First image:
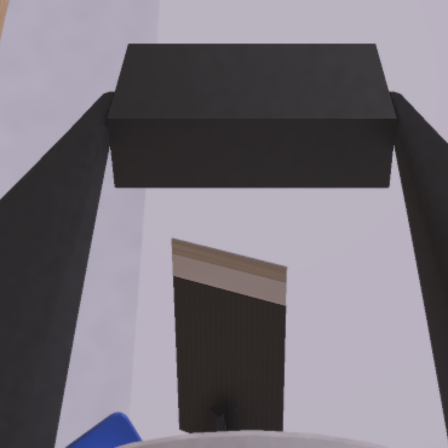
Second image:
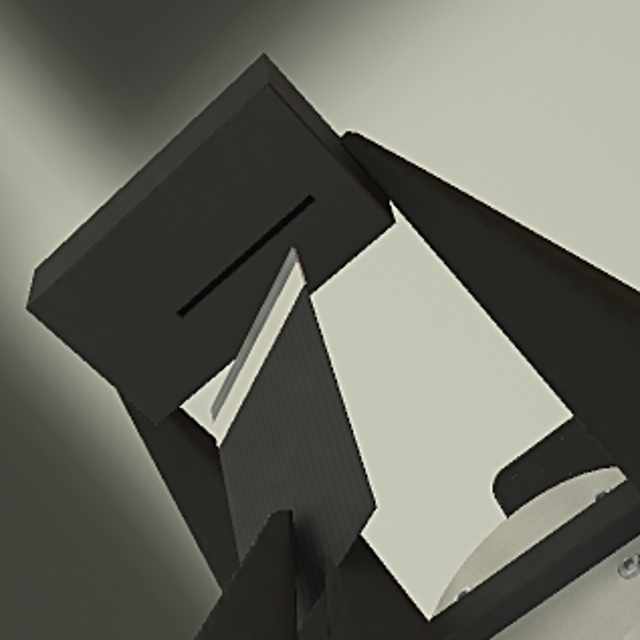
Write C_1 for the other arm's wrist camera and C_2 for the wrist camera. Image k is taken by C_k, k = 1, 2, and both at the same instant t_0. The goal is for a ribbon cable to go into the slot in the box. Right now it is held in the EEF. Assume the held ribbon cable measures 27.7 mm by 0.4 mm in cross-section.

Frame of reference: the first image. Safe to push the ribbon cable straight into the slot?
No. Swing the ribbon cable's back end 7.4° farther from the camera, pivoting on its leading end. Turn it 23.0° clockwise, as seen from its back end. Then guide it straight in.
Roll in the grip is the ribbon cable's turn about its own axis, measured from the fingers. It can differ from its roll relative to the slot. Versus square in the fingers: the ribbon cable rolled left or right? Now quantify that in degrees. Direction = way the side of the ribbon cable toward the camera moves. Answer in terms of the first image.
Right, 28.6°
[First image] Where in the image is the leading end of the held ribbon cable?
[227, 252]
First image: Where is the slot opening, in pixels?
[226, 153]
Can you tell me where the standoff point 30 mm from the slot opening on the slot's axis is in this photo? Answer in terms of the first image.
[228, 264]
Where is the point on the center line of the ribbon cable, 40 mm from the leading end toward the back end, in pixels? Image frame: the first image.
[229, 393]
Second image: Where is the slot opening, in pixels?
[245, 258]
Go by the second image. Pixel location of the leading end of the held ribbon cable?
[251, 331]
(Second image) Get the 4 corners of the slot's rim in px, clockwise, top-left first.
[178, 312], [310, 196], [314, 201], [183, 317]
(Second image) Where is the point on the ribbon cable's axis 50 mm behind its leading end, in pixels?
[307, 561]
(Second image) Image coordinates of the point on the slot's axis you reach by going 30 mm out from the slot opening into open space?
[252, 343]
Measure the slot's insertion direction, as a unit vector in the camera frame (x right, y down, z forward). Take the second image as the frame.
[-0.05, -0.56, 0.82]
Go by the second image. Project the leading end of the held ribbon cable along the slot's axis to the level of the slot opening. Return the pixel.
[245, 256]
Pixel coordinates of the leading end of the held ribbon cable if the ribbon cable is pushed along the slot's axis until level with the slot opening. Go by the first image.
[225, 152]
